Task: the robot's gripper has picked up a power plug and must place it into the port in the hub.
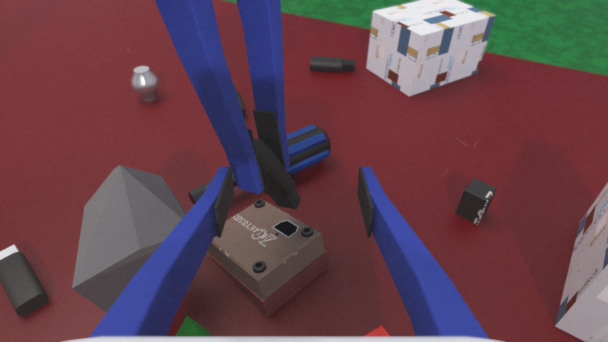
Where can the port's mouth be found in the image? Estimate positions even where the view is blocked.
(286, 227)
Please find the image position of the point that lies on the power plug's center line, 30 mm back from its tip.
(264, 167)
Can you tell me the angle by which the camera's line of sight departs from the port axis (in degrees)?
52°
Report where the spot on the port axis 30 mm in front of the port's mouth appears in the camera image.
(276, 184)
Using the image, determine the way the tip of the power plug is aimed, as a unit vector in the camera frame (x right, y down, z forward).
[0.43, 0.63, 0.64]
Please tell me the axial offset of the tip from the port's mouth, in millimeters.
15.0 mm
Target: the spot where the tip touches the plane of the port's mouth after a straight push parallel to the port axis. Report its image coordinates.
(295, 222)
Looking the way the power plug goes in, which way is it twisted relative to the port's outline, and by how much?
Counterclockwise, 15°
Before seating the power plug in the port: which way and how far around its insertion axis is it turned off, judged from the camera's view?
counterclockwise 15°
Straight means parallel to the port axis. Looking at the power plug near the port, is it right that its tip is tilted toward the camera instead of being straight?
No
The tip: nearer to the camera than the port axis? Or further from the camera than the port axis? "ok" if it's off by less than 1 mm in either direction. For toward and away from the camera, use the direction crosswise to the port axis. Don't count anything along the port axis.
Further
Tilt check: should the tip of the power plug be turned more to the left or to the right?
left
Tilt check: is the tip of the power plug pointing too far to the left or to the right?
right
